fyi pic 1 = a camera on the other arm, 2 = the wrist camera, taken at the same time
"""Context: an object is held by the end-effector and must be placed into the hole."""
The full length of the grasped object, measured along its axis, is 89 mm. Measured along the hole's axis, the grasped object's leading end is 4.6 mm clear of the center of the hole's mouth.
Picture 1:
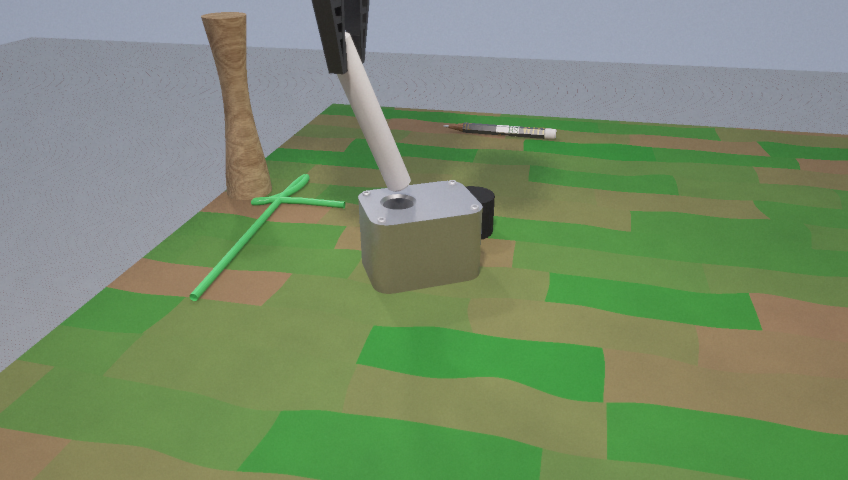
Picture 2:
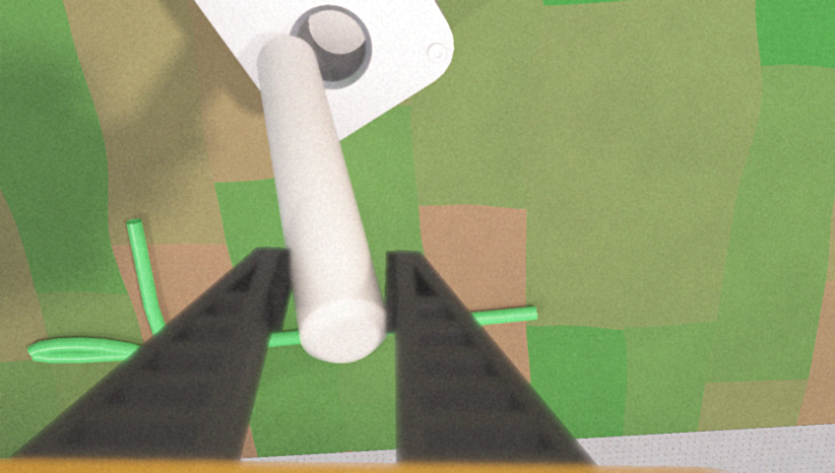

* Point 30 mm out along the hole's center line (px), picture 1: (397, 150)
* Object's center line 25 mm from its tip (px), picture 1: (384, 148)
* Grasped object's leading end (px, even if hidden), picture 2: (285, 59)
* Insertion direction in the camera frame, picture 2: [-0.04, -0.42, 0.91]
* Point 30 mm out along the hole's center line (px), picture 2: (320, 75)
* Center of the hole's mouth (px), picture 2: (330, 47)
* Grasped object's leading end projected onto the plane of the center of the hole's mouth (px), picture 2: (288, 55)
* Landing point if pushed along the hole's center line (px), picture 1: (400, 194)
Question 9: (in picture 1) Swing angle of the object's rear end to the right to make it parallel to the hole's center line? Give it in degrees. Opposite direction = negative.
20
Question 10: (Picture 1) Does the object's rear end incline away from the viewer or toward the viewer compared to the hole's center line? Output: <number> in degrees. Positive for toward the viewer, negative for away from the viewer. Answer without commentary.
6
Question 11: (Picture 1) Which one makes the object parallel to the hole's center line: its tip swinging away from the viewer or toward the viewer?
Toward
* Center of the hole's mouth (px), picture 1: (398, 201)
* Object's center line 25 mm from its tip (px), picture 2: (298, 116)
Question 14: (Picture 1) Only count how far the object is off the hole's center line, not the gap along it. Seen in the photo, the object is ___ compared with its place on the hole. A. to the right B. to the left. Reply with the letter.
A
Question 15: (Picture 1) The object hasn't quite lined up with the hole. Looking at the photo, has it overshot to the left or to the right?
It has overshot to the right.
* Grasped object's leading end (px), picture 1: (400, 186)
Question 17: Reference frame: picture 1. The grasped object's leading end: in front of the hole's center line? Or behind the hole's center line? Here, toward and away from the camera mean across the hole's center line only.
Behind
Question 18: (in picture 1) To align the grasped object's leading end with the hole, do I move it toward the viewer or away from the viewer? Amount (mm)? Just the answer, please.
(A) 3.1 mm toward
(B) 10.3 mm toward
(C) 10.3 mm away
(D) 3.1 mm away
B
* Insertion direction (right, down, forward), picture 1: [0.00, 0.88, 0.47]
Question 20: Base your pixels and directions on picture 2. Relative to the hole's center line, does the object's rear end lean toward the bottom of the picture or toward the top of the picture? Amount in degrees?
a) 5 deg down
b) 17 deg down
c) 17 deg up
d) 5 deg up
b
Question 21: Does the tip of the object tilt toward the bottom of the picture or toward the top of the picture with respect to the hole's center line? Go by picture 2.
Up
